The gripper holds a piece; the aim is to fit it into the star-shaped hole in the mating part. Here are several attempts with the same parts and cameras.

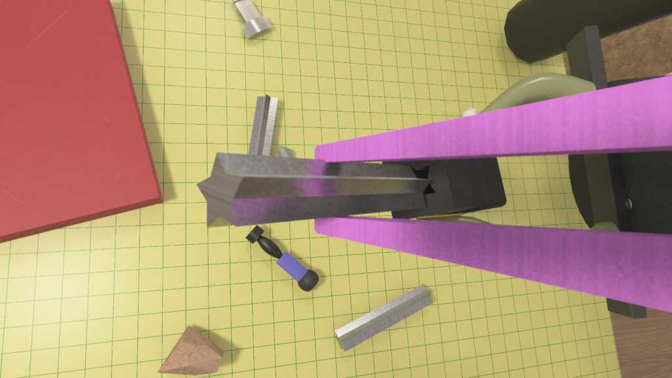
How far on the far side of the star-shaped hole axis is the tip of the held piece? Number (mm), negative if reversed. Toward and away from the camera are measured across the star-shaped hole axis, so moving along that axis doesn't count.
-0.5
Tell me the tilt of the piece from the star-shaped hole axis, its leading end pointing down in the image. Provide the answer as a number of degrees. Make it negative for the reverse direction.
0
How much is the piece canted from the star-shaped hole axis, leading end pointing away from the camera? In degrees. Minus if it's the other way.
0

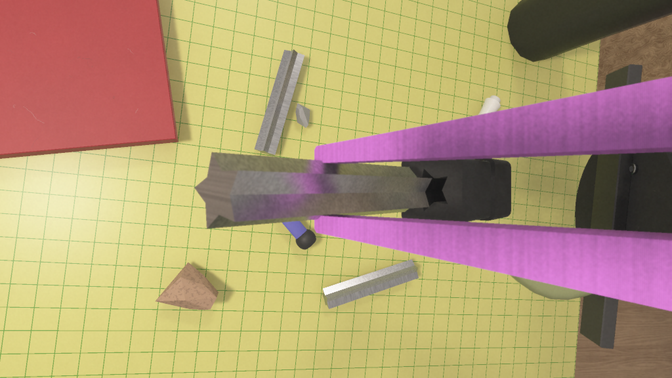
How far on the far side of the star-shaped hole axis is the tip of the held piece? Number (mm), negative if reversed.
0.0
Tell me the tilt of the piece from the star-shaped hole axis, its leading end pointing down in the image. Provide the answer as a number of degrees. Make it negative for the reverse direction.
1
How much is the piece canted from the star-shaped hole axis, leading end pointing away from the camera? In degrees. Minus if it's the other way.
-1

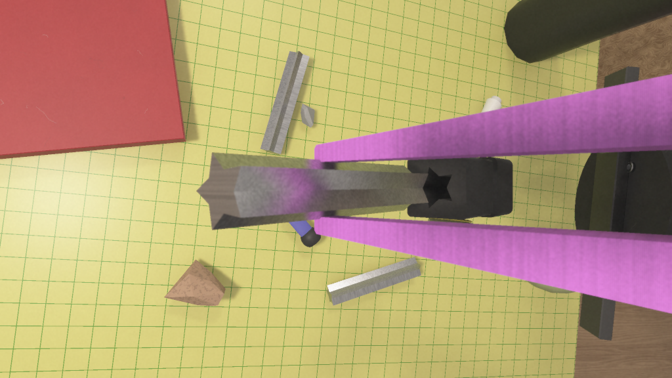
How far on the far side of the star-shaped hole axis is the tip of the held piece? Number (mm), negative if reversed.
0.0
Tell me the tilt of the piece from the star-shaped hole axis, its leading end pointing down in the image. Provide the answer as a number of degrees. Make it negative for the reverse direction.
0
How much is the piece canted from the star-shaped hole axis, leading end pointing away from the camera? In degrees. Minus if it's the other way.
0

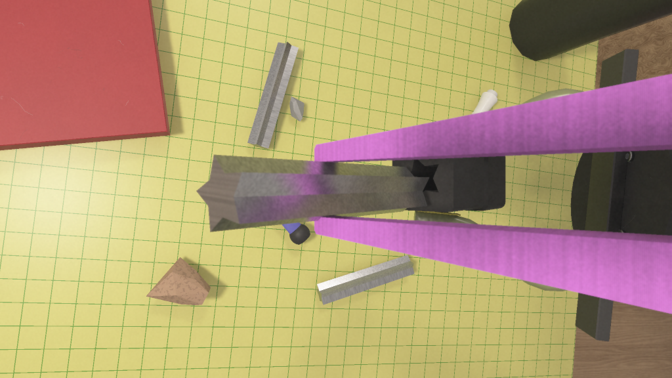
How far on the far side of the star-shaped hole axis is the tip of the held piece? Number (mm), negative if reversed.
0.3
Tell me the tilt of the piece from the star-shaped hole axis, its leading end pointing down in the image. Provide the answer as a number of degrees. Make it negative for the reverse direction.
0
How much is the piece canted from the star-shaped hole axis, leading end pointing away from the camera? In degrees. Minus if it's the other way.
0

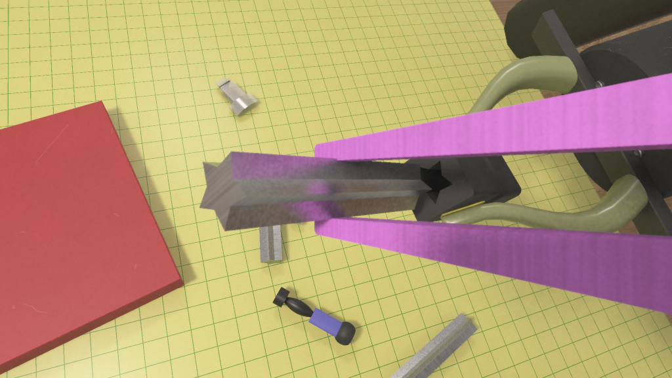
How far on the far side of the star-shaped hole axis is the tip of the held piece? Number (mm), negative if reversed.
3.1
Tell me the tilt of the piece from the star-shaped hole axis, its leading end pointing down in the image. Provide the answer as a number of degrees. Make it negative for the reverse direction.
0
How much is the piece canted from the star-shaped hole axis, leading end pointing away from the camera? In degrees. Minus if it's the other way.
0

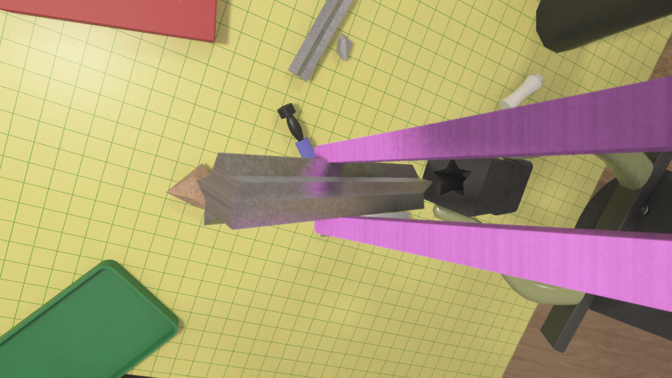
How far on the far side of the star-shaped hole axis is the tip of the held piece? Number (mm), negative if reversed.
4.7
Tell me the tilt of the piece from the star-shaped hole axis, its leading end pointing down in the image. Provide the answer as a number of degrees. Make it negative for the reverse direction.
0
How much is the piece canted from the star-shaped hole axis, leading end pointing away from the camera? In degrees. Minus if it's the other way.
0

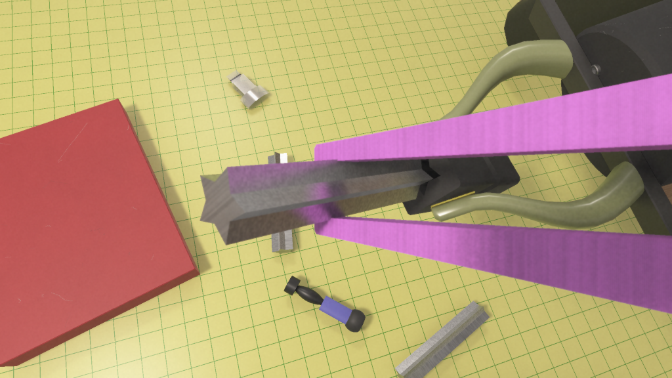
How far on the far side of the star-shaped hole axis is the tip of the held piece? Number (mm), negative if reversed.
-2.3
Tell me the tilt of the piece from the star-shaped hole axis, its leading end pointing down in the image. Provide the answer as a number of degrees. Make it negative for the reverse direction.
-3
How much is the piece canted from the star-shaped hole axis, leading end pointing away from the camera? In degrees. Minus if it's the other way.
3

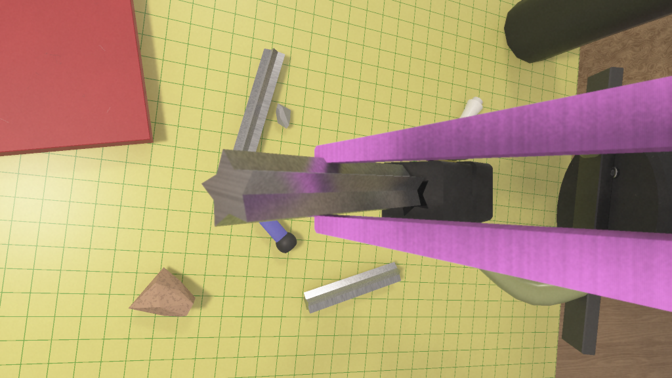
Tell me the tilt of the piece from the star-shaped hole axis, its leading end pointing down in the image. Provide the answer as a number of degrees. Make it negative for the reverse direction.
0
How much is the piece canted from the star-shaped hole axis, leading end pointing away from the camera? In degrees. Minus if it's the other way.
1
